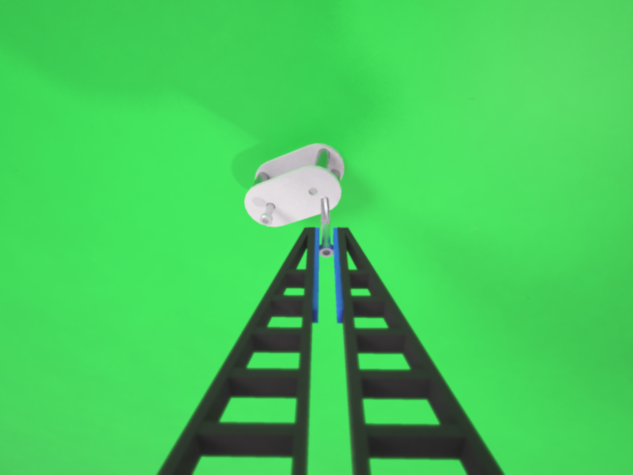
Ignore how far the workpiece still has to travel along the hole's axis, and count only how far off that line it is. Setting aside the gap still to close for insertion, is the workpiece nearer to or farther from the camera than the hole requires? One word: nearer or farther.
nearer
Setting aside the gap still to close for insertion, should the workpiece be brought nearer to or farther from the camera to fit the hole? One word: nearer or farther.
farther
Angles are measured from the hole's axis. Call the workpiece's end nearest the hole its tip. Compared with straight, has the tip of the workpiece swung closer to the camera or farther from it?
closer
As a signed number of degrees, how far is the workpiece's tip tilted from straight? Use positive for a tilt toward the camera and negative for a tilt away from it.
+2°
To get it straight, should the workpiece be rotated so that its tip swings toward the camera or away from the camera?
Away from the camera
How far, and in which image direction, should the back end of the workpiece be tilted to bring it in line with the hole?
8° to the left
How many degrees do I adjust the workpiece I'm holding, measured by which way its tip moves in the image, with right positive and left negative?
8°
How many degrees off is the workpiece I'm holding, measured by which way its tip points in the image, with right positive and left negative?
-8°
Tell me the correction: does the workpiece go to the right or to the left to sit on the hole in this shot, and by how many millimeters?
To the left, 5 millimeters
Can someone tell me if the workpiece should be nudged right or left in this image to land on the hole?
It should be nudged left.
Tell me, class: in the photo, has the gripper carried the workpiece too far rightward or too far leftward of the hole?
It has carried it too far rightward.
